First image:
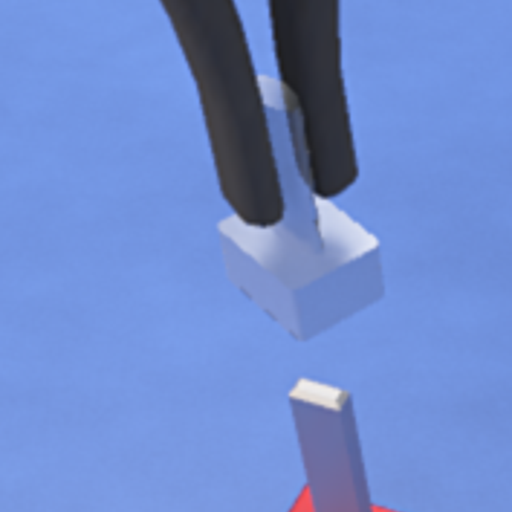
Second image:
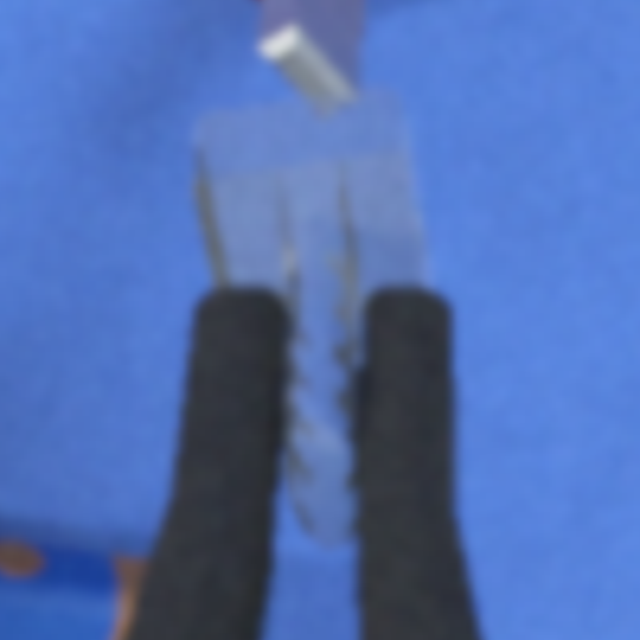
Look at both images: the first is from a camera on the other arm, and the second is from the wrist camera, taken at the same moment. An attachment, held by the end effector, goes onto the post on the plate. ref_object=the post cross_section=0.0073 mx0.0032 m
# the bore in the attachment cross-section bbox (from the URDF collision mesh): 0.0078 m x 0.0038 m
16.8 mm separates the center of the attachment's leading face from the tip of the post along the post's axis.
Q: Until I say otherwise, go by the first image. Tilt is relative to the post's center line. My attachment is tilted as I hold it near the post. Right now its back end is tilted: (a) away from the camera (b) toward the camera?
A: a

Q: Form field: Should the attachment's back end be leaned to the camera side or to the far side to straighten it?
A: The back end should be leaned 5° to the camera side.
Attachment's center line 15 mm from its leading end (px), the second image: (320, 346)
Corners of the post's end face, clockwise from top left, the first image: (301, 379), (341, 390), (335, 399), (295, 388)
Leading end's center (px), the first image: (305, 287)

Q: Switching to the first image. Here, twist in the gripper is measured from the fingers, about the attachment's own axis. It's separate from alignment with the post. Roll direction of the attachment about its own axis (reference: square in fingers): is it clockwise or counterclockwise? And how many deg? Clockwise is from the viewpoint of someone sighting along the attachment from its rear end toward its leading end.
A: 8° counterclockwise

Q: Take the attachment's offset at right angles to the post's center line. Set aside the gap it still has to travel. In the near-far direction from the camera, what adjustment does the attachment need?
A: Move it nearer the camera.
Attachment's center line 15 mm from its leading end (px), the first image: (289, 188)
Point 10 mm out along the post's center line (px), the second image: (302, 163)
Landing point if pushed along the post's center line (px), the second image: (328, 68)
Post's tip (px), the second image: (308, 80)

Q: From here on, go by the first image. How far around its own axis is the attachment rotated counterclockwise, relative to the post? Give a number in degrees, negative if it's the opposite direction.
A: -28
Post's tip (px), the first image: (318, 389)
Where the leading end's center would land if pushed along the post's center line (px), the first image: (324, 380)
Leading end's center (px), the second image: (318, 211)
